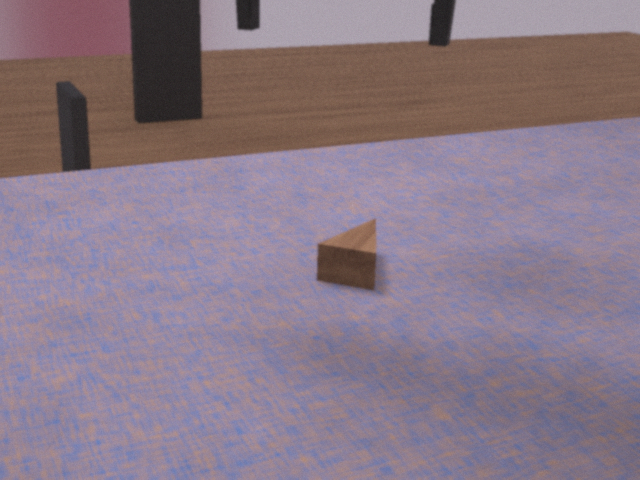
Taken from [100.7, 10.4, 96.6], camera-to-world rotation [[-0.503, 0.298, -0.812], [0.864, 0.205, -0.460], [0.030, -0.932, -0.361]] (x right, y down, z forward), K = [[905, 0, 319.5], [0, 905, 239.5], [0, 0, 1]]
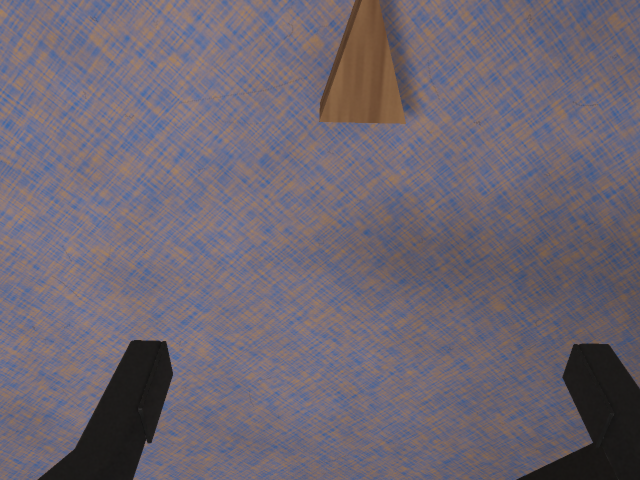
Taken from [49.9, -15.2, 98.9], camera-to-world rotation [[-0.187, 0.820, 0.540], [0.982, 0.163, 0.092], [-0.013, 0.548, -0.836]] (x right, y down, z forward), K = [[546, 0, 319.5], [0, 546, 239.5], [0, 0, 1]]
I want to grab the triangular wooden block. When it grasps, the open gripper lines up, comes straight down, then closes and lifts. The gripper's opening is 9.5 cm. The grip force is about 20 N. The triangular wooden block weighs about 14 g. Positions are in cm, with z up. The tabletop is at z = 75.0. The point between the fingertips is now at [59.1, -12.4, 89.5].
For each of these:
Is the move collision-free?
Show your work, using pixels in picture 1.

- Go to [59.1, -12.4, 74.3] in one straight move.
Path of the gripper's tip: [340, 36] to [330, 303]
Height above the table: 14.5 cm to -0.7 cm
After 14.6 cm, a finger hits the table at [414, 303].
Answer: No.
